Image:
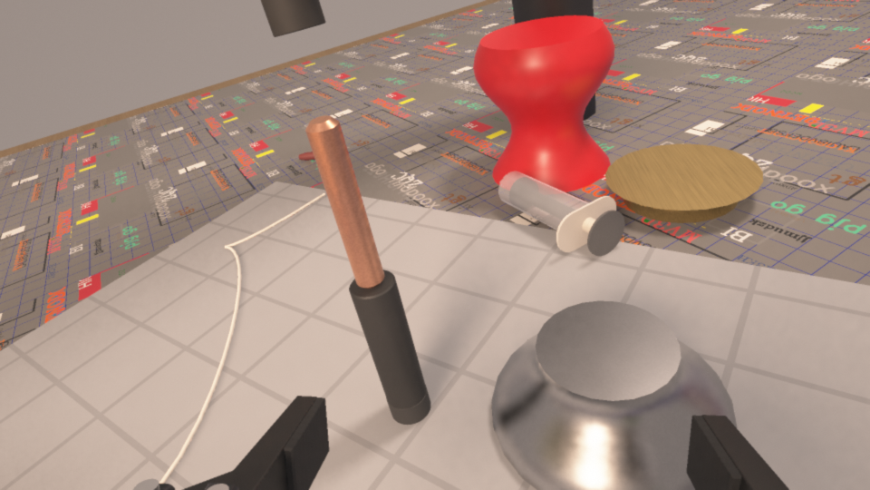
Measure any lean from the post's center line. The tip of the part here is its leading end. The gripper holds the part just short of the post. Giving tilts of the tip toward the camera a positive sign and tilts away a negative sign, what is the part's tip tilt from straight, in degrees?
+7°
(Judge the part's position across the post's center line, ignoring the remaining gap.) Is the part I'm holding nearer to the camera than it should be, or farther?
It's farther than it should be.
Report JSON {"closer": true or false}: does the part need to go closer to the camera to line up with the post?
{"closer": true}
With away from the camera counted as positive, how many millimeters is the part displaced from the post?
3.2 mm
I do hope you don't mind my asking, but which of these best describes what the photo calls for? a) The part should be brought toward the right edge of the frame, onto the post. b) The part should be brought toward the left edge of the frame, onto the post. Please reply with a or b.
b
